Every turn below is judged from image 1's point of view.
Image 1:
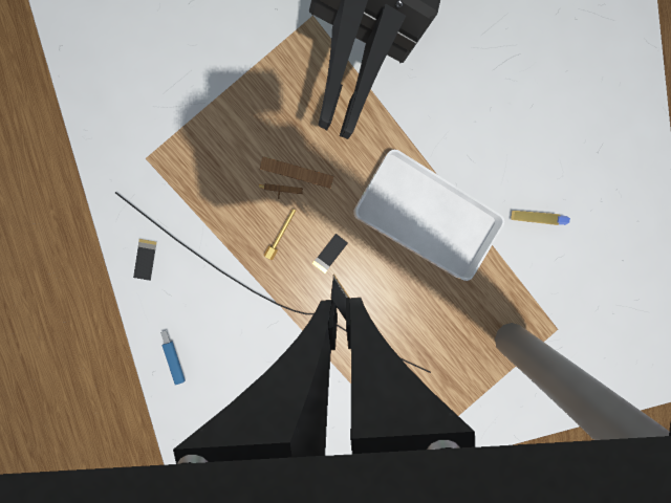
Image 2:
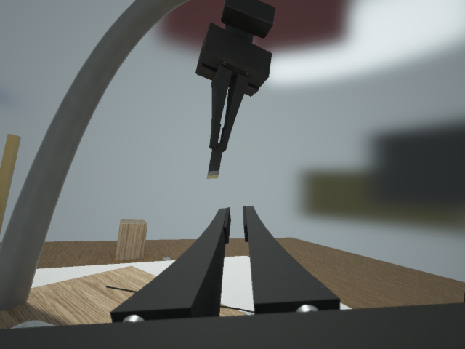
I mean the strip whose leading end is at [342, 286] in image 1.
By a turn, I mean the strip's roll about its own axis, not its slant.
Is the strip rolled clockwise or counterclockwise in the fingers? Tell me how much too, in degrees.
Counterclockwise, 27°

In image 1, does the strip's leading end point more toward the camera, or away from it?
Away

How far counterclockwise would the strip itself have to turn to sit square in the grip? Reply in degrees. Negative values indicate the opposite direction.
-27
